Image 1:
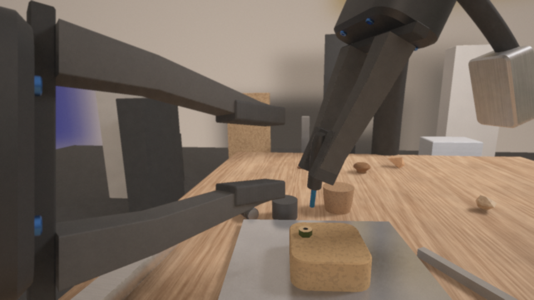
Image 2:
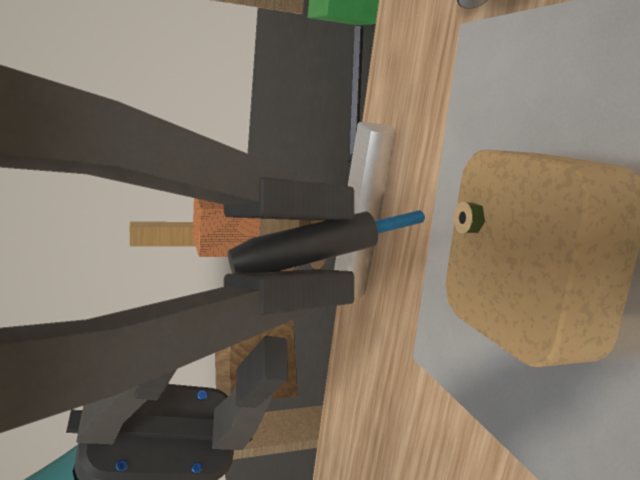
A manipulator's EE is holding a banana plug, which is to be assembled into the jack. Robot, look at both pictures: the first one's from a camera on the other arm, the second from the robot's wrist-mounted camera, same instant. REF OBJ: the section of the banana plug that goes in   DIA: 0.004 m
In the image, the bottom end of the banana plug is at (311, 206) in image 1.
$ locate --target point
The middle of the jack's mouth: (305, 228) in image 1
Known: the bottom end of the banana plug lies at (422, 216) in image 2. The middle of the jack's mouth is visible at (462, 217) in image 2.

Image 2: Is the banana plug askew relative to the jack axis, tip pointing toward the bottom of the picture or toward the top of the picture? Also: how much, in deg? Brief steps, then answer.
Tip at (422, 216)
50 mm back along its center line: (264, 254)
If it were straight, that would be at (260, 213)
The difference has a component of 41.5 px toward the bottom of the picture
At about 3.69 px/mm, that's 41.5 / 3.69 = 11.2 mm
Its tail end leans asin(11.2 / 50) = 13° that way, so its tip points toward the top of the picture
So: Up, 13°
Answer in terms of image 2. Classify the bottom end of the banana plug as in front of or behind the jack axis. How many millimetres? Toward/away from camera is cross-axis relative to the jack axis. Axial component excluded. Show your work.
Image 2: tip at (422, 216), jack at (462, 217)
Image 1: tip at (311, 206), jack at (305, 228)
Let g be the gap along the axis, d the offset away from image 2's camera, and s the offset downward in image 2
s ≈ -0.3 mm
In image 2 it looks 11.7 mm out along the axis: 0.82 g + 0.57 d = 11.7
In image 1 it looks 4.6 mm across the axis (right is positive): -0.96 d + 0.29 s = 4.6
Solving: g = 17.7 mm, d = -4.9 mm
So: In front, 4.9 mm
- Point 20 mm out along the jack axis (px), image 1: (305, 204)
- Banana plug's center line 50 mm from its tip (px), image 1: (318, 146)
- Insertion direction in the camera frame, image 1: [0.01, 0.98, 0.20]
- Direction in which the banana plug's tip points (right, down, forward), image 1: [-0.03, 0.91, 0.41]
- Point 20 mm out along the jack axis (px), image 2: (407, 216)
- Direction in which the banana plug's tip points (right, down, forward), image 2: [0.92, -0.23, 0.32]
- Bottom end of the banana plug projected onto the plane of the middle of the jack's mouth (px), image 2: (471, 216)
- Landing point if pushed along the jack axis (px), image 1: (311, 228)
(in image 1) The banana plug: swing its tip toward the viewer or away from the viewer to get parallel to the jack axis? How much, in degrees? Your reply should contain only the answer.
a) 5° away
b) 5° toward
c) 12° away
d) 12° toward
d
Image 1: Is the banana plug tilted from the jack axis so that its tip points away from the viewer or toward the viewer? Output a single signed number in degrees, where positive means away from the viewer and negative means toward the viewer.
12
